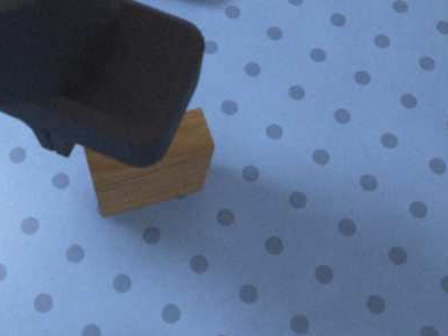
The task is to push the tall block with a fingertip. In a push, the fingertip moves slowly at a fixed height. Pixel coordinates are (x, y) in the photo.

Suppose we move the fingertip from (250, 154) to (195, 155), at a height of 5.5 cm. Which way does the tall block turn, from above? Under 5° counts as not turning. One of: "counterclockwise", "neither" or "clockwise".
neither
